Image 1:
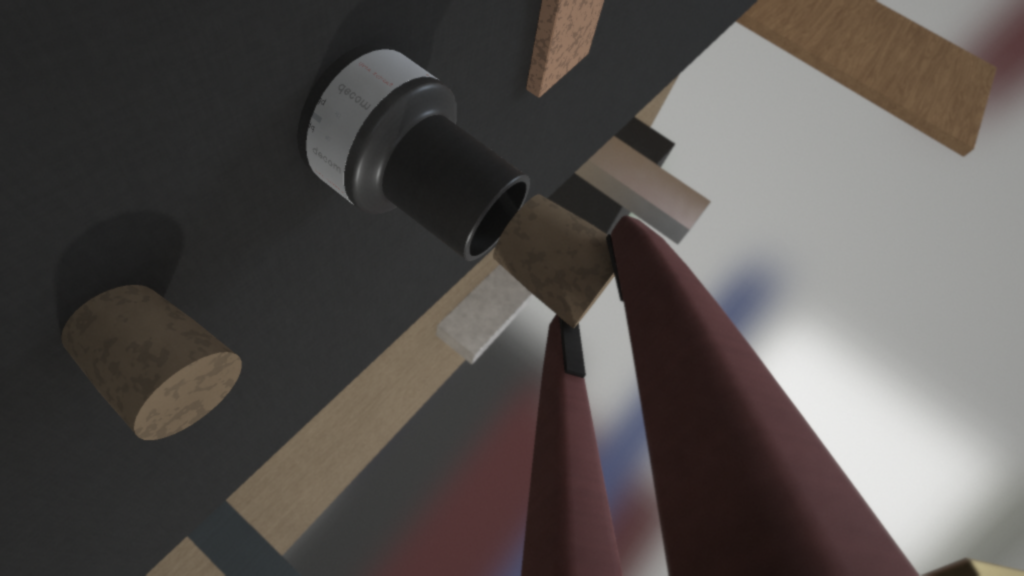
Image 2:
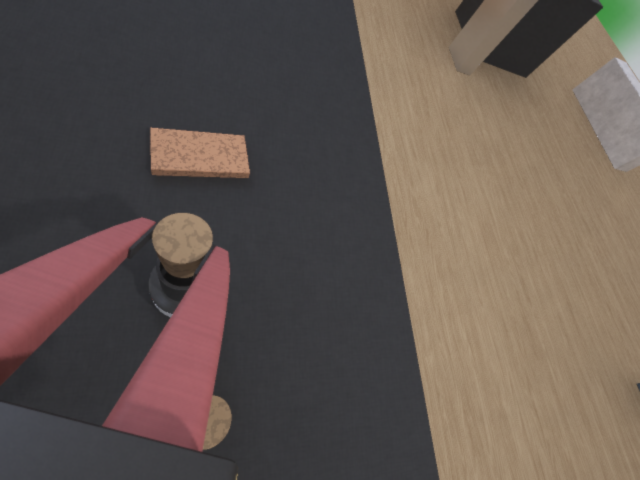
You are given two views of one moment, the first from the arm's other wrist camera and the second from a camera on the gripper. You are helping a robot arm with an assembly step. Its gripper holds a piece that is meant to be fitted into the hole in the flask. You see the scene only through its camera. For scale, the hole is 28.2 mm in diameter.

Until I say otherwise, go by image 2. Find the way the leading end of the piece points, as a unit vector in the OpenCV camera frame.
[-0.36, 0.40, 0.84]
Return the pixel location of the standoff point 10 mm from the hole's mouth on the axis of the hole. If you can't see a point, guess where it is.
(184, 259)
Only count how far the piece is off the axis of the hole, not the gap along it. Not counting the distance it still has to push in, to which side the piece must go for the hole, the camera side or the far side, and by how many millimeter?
To the camera side, 2 mm.
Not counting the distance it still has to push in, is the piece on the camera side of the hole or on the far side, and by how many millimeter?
On the far side, 2 mm.
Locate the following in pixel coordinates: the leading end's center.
(184, 258)
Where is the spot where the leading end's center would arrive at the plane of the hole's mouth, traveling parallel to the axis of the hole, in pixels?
(184, 262)
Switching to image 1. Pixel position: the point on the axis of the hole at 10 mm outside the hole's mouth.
(523, 238)
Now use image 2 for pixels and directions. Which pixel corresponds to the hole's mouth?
(184, 264)
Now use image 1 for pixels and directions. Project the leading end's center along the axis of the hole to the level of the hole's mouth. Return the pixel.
(502, 216)
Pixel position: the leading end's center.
(517, 227)
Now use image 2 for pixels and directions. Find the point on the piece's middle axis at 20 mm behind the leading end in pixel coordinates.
(183, 246)
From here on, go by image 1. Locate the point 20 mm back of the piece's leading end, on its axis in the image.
(569, 265)
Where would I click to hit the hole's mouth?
(498, 219)
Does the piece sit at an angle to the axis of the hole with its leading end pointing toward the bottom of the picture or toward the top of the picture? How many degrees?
0 degrees
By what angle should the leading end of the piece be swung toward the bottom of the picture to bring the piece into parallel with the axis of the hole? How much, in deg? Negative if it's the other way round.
0
